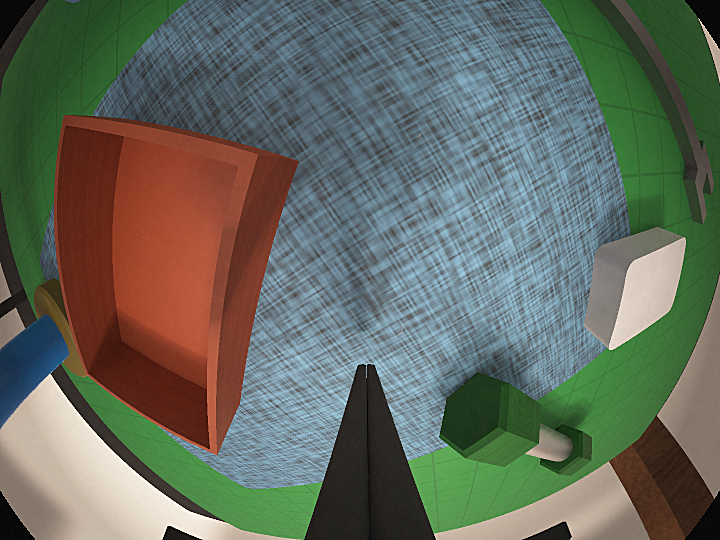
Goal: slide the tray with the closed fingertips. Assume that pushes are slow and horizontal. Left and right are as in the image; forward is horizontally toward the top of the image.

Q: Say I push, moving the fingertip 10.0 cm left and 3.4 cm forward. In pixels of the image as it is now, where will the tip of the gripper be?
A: [149, 292]

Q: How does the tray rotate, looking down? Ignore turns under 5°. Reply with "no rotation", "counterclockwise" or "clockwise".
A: no rotation

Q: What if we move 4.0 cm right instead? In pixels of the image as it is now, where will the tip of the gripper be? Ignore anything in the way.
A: [456, 365]

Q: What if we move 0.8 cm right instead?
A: [384, 369]

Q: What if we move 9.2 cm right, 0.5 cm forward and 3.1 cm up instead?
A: [583, 385]

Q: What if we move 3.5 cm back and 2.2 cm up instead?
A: [365, 454]

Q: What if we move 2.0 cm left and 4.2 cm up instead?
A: [304, 452]

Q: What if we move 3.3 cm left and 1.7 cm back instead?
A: [295, 392]
